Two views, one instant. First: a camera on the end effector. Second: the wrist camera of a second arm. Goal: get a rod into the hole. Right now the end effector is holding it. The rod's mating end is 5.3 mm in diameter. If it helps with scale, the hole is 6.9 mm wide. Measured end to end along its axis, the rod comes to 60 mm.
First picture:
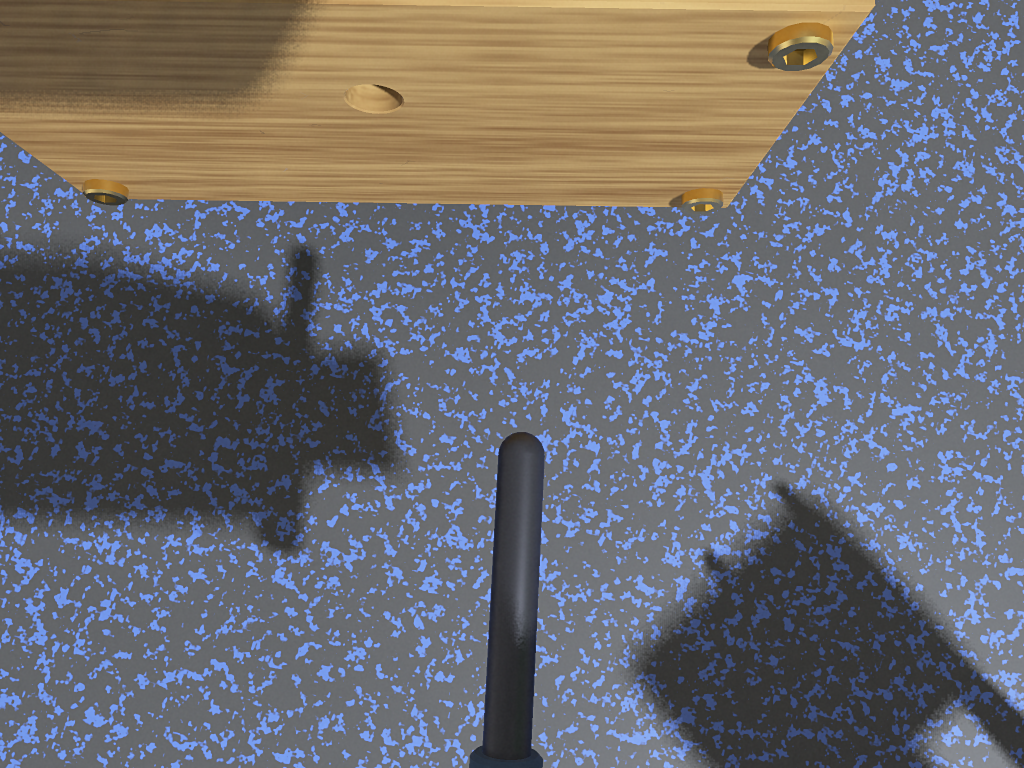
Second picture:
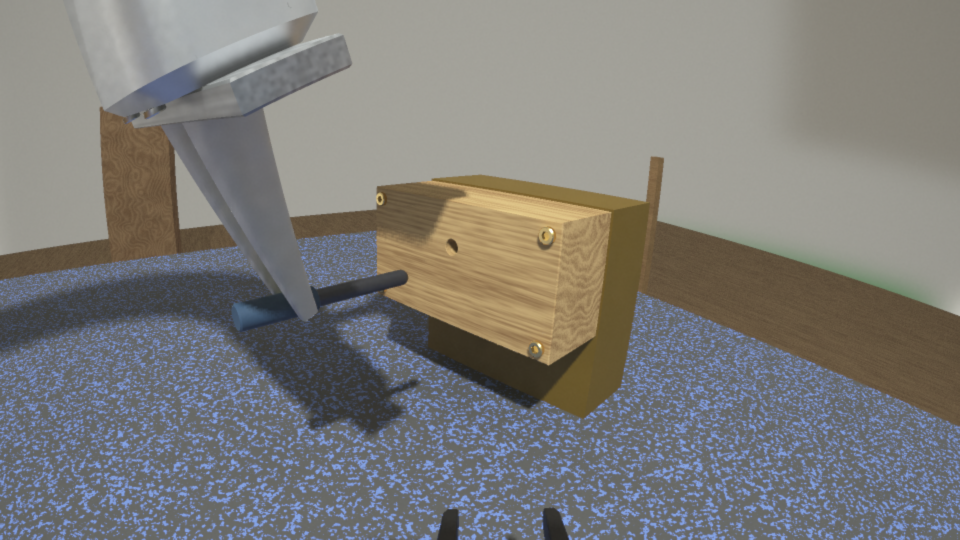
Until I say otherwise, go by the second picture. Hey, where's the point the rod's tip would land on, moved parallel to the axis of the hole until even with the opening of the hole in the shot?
(485, 255)
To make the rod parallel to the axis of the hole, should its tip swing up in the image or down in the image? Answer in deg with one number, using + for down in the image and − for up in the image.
-1
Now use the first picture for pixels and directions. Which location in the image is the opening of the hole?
(373, 99)
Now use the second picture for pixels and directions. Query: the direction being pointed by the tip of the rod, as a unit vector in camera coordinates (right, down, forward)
[0.69, -0.18, 0.70]
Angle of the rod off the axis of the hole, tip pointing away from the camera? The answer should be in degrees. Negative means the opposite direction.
-2
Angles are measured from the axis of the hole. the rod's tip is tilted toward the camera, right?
yes
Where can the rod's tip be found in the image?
(406, 276)
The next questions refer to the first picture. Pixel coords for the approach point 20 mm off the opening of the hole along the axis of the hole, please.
(367, 258)
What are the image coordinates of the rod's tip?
(522, 432)
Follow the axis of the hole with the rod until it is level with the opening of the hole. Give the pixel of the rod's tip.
(526, 99)
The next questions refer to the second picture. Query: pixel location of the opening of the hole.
(451, 247)
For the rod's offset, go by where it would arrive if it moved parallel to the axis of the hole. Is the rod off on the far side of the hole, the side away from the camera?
No
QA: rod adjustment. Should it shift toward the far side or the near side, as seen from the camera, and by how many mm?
Far side, 17.5 mm
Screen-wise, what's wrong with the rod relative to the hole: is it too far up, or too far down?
It's too far down on the screen.
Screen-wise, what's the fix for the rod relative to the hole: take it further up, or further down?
Take it further up on the screen.
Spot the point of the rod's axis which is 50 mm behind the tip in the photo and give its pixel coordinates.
(267, 310)
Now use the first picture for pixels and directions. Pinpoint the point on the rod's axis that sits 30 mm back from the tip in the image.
(508, 707)
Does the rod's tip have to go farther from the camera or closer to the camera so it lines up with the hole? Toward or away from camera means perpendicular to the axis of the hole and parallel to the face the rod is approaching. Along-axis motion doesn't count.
Farther
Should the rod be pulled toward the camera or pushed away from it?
pushed
